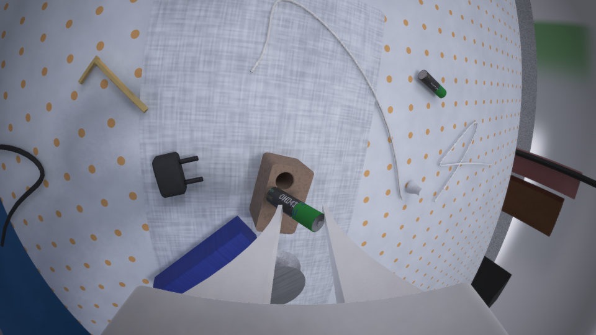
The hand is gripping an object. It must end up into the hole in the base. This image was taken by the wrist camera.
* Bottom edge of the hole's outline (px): [285, 189]
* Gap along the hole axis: 2.7 mm
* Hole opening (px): [284, 181]
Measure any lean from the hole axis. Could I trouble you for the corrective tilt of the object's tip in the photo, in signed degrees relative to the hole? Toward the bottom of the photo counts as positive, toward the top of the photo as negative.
+4°
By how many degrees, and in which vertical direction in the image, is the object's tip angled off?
4° up
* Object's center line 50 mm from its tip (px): [318, 223]
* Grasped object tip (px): [273, 194]
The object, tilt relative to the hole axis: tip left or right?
Left
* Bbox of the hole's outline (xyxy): [275, 172, 293, 189]
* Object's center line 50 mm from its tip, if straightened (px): [292, 227]
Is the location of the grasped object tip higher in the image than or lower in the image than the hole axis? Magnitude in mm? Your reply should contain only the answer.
Lower, 9.2 mm
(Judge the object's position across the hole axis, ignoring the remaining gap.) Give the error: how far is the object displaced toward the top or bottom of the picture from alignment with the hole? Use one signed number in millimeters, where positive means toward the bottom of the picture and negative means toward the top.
+9.2 mm
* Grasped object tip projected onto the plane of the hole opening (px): [272, 193]
